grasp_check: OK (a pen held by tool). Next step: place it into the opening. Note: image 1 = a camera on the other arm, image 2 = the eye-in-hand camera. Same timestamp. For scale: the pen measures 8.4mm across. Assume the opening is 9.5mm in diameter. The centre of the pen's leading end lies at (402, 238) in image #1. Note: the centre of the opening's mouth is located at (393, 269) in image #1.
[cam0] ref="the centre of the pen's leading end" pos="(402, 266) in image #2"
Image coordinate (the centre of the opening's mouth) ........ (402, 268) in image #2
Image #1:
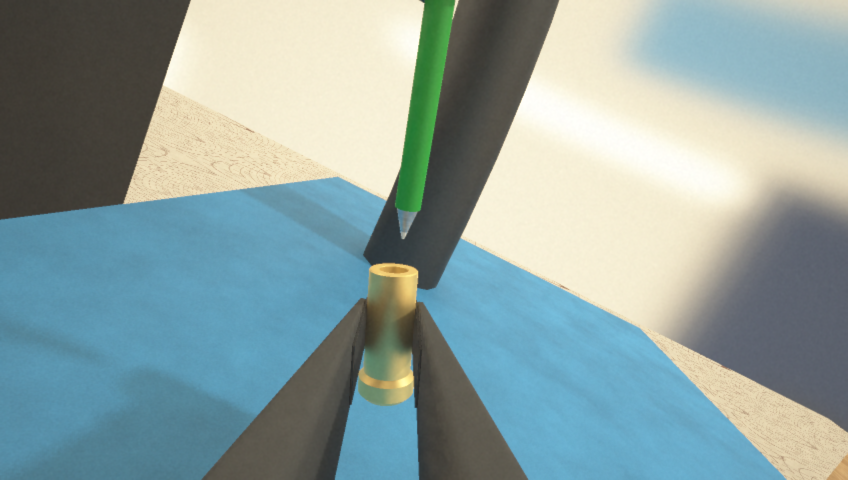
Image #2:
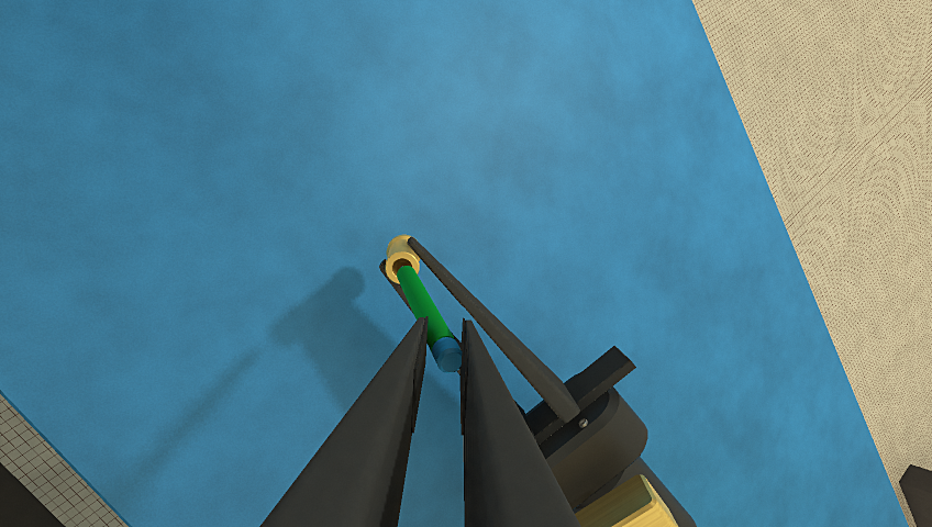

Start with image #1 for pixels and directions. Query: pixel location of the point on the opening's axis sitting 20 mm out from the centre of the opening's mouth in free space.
(398, 209)
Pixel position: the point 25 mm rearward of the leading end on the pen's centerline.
(414, 165)
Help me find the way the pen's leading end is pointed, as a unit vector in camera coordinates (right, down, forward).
[-0.16, 0.92, 0.36]
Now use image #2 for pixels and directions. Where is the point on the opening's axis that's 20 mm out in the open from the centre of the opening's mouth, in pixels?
(400, 278)
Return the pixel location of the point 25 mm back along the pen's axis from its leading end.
(412, 285)
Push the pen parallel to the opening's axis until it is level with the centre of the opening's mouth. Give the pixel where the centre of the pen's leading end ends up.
(402, 262)
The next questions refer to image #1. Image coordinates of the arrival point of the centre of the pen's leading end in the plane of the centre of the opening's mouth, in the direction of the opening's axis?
(400, 268)
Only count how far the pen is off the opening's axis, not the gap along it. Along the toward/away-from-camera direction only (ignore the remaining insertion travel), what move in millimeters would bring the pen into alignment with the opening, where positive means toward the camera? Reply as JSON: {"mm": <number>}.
{"mm": 2}
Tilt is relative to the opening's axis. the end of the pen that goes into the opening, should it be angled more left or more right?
right
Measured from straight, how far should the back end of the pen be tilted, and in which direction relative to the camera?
11°, away from the camera
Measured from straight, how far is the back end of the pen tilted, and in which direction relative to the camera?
11°, toward the camera
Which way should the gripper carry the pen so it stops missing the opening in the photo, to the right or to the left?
It should carry it to the left.
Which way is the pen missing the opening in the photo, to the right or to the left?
It's missing it to the right.
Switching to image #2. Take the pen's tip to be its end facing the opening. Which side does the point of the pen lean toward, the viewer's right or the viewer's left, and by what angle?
The viewer's left, 11°
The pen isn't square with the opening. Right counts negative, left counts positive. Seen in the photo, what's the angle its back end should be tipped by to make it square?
11°
